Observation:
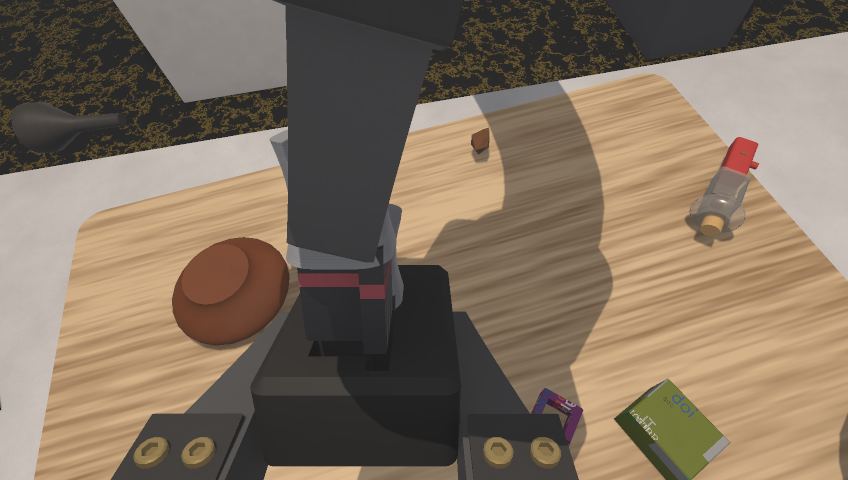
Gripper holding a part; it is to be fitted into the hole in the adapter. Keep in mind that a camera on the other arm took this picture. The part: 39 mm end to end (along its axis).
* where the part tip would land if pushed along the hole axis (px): x=351, y=344
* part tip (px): x=350, y=330
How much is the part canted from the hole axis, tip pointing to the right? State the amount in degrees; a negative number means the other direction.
0
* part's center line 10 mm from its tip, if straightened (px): x=347, y=286
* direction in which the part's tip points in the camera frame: [0.00, 0.92, 0.38]
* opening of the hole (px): x=352, y=344
